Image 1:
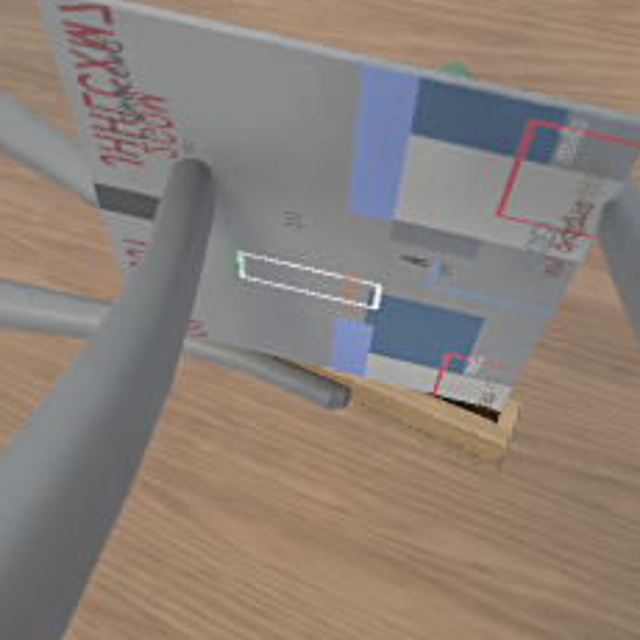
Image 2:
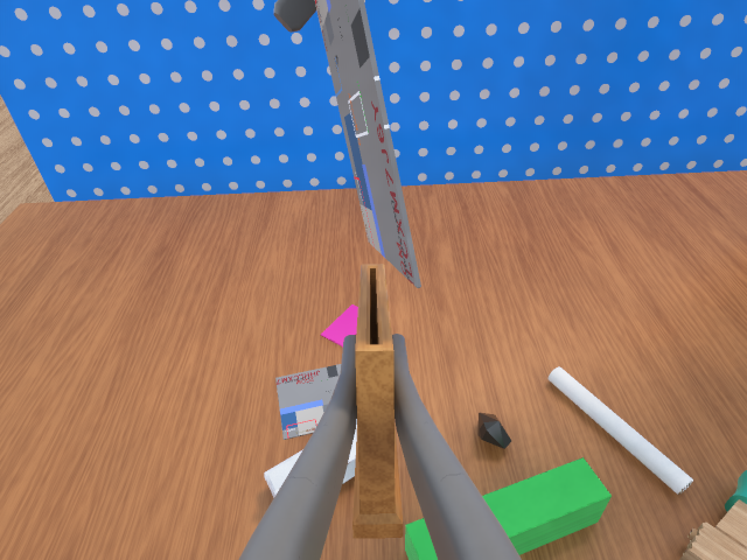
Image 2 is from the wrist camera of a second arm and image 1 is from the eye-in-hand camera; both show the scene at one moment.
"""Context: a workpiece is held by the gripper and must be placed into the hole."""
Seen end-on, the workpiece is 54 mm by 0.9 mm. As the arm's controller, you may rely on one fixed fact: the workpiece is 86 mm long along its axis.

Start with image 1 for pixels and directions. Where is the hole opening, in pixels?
(329, 345)
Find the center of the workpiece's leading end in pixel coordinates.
(316, 363)
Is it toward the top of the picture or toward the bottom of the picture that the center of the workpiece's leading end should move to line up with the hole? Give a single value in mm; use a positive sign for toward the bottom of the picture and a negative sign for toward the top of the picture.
-4
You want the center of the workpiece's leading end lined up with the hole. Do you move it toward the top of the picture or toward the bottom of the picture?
up
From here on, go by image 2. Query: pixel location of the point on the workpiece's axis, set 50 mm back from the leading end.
(340, 31)
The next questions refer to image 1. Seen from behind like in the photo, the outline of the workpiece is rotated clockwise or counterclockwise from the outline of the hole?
counterclockwise
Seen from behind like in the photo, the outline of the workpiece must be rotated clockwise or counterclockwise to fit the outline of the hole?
clockwise
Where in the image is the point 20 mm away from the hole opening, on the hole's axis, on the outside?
(320, 324)
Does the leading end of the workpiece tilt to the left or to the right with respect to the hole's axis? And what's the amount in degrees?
left, 5°
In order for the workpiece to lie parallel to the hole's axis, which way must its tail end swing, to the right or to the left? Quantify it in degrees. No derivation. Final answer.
left, 5°
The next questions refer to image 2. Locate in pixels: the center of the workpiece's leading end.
(389, 260)
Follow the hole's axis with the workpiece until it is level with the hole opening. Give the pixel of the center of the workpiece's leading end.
(389, 295)
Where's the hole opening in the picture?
(373, 296)
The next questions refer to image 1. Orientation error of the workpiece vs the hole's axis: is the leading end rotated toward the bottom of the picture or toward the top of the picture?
down
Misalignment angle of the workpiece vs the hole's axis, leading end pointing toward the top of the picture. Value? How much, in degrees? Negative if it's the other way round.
-10
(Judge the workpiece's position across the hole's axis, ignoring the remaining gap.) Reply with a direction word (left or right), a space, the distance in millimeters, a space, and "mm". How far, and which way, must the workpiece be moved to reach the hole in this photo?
right 1 mm
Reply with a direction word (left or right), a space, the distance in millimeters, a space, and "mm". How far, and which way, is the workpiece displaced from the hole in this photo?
left 1 mm
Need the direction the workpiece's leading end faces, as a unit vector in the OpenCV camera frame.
[-0.08, 0.55, 0.83]
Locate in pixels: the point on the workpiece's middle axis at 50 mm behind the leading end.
(327, 223)
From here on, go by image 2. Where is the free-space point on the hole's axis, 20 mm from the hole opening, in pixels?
(371, 211)
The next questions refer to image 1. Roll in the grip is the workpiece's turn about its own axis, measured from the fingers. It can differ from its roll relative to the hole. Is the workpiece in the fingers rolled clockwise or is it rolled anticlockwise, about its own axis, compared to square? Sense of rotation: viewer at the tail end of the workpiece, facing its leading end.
clockwise
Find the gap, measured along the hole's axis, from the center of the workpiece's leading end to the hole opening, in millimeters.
9 mm
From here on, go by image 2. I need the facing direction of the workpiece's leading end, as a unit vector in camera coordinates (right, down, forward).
[0.21, 0.95, 0.25]
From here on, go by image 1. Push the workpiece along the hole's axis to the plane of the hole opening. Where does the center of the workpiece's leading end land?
(321, 370)
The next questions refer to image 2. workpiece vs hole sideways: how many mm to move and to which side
4 mm, left
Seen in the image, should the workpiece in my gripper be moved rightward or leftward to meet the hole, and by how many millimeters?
Leftward, 4 mm
